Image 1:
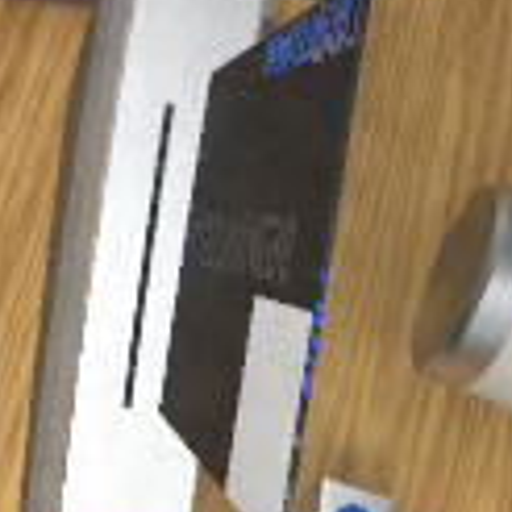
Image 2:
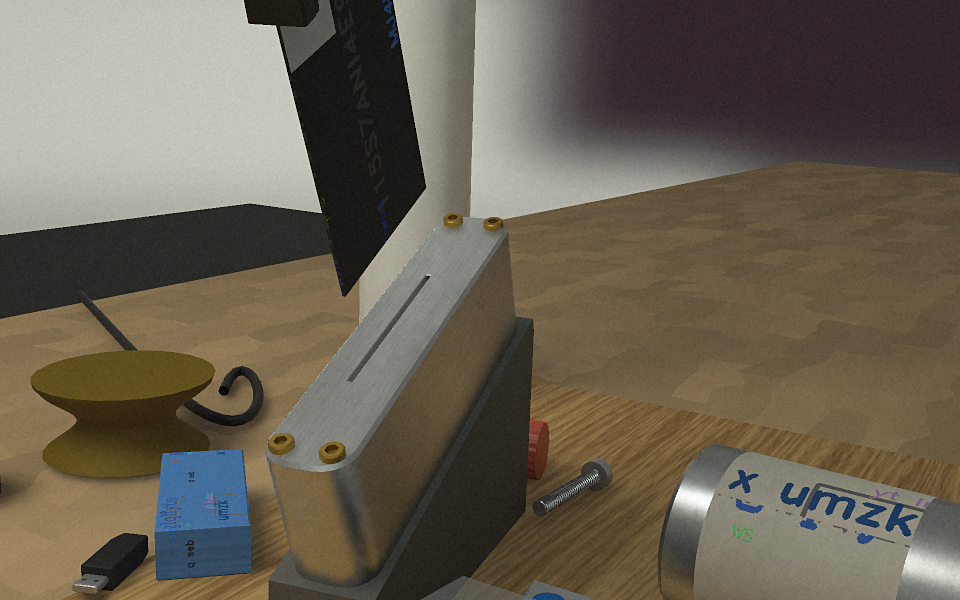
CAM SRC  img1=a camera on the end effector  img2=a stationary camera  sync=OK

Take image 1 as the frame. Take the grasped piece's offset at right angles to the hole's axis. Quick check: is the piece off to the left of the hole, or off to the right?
It's off to the right.
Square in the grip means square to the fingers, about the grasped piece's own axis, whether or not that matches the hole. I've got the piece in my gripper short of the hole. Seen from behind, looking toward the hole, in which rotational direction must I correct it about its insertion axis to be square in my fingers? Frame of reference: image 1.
Counter-clockwise
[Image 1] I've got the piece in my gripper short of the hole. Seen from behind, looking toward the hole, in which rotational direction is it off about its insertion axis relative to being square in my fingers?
Clockwise
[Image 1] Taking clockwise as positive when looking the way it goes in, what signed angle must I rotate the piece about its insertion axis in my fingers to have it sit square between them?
-9°
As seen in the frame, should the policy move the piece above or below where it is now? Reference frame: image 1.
Below
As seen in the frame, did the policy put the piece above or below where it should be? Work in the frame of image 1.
Above
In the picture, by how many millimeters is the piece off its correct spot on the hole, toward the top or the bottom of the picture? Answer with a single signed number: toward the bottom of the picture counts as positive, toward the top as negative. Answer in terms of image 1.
-0.9 mm
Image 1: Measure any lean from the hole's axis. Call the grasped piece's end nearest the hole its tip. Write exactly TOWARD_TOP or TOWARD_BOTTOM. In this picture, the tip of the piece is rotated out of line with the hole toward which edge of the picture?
TOWARD_TOP
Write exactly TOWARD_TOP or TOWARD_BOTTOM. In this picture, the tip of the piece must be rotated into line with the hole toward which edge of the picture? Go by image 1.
TOWARD_BOTTOM
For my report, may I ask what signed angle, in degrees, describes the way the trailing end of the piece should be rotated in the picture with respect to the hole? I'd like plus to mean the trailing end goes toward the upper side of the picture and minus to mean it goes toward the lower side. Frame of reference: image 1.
+4°
